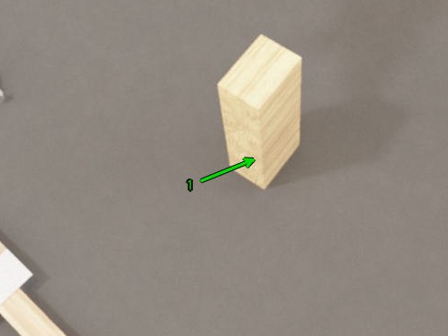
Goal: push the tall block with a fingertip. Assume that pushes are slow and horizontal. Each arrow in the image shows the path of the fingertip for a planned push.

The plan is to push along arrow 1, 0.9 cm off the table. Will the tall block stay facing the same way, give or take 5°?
Yes
